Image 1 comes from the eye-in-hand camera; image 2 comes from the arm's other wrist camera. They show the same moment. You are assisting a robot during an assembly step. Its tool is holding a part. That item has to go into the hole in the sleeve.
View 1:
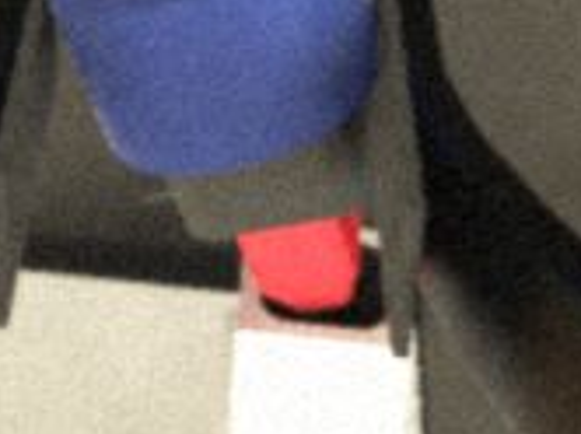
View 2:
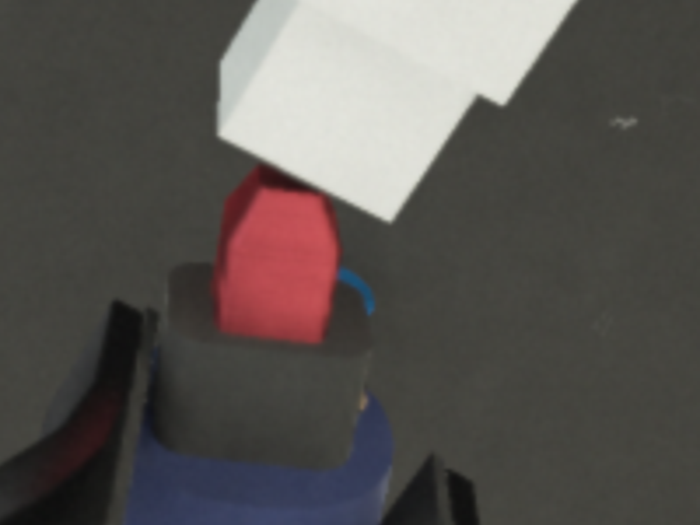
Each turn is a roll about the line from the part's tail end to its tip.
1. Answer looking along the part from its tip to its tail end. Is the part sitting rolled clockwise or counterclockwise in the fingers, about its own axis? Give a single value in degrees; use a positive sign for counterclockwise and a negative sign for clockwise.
5
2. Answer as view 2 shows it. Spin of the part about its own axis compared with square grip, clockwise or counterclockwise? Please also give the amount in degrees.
5° counterclockwise
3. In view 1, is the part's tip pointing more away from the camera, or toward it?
away
